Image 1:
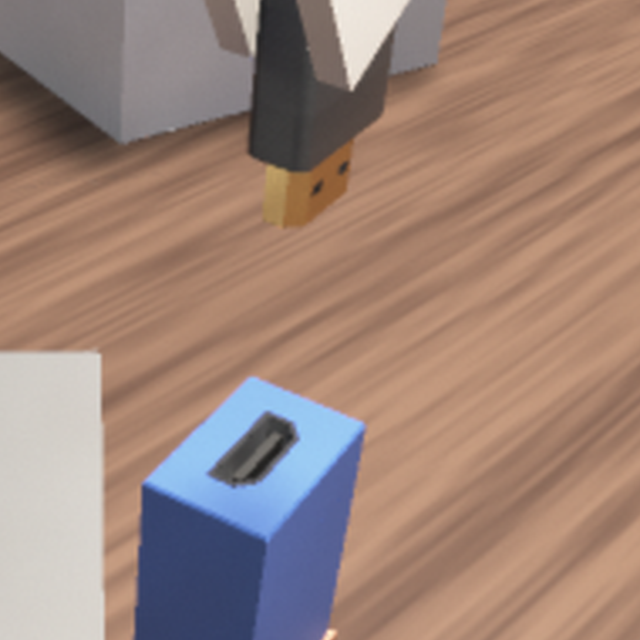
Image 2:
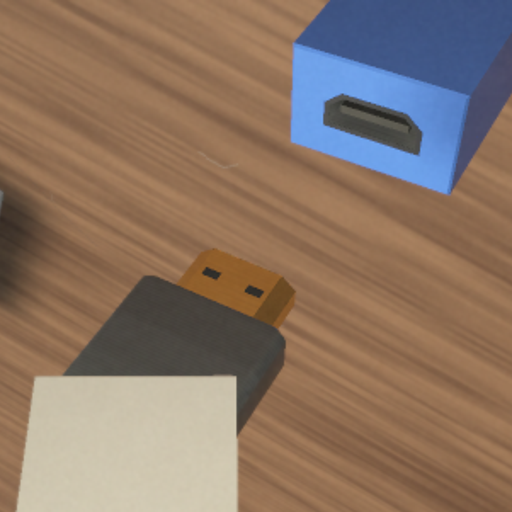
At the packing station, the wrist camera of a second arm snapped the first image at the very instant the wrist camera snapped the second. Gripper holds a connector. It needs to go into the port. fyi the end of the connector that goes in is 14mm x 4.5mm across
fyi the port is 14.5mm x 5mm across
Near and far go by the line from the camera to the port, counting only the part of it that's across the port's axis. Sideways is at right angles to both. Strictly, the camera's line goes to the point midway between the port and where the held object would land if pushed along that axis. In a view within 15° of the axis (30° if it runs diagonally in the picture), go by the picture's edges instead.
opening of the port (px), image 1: (258, 451)
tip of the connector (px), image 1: (309, 203)
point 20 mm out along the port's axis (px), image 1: (273, 327)
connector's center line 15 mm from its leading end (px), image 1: (322, 86)
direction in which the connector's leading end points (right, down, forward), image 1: [-0.02, 0.77, 0.64]
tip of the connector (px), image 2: (248, 272)
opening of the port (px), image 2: (372, 122)
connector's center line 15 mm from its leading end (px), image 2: (190, 352)
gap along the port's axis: 38.3 mm
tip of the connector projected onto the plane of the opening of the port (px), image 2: (370, 107)
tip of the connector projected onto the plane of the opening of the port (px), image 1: (277, 456)
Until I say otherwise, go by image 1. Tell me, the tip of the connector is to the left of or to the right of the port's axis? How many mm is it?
right, 2.6 mm
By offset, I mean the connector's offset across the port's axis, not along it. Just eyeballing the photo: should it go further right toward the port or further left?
It should go further left.
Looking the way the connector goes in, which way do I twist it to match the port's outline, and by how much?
Counterclockwise, 2.0°
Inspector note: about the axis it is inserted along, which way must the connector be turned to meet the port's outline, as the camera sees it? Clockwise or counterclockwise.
counterclockwise
